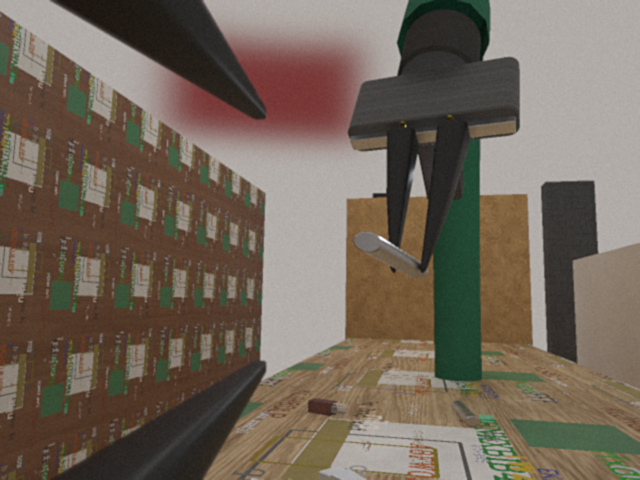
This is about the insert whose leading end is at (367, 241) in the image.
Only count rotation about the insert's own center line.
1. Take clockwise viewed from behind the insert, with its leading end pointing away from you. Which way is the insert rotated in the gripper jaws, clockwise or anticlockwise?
Anticlockwise
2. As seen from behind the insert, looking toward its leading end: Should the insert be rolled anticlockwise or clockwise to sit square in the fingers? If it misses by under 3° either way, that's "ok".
Clockwise
